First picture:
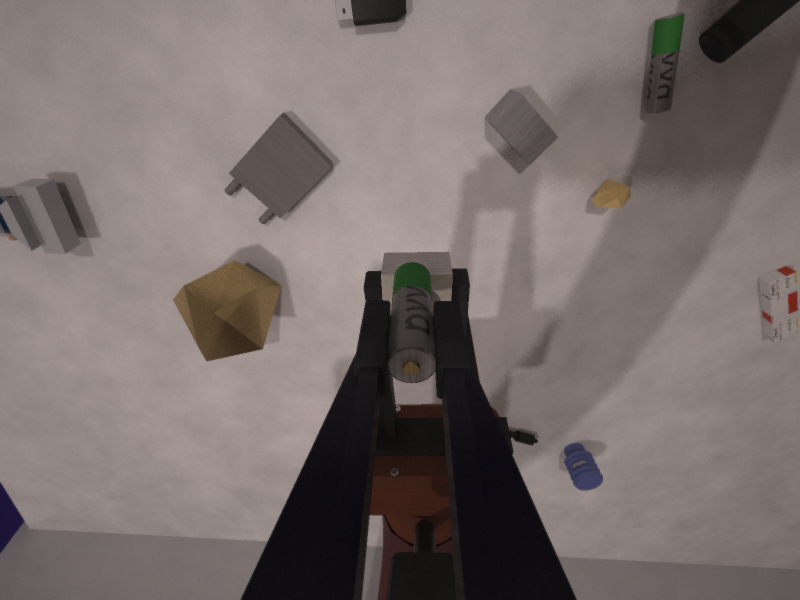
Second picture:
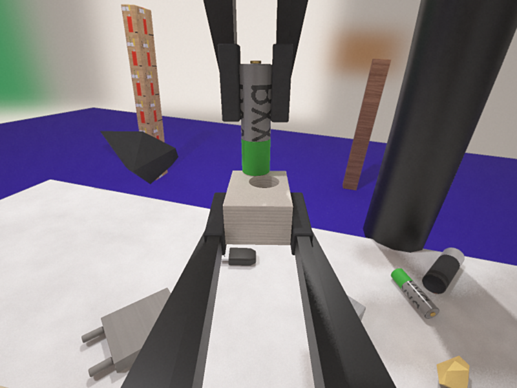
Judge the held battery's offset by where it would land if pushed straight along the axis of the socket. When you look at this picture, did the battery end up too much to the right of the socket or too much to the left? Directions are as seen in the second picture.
left

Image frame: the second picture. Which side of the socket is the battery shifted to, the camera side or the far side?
The far side, 13 mm.
